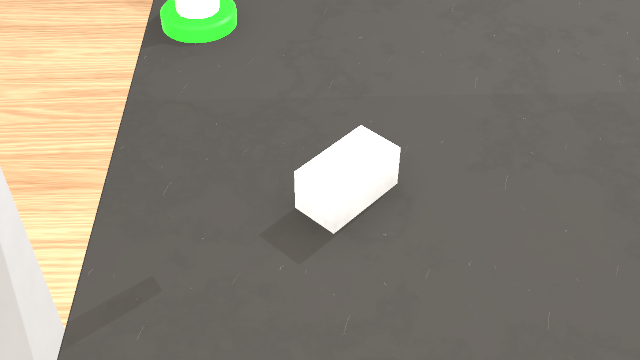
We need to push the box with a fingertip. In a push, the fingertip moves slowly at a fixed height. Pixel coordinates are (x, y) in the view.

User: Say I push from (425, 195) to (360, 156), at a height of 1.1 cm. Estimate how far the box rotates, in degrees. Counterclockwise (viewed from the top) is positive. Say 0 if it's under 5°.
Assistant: 49
